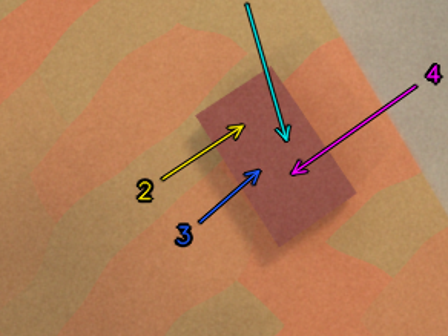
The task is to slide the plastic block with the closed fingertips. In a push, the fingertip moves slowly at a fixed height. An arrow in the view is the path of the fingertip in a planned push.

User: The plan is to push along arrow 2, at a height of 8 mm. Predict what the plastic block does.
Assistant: It slides, and turns clockwise by about 25° (seen from above).
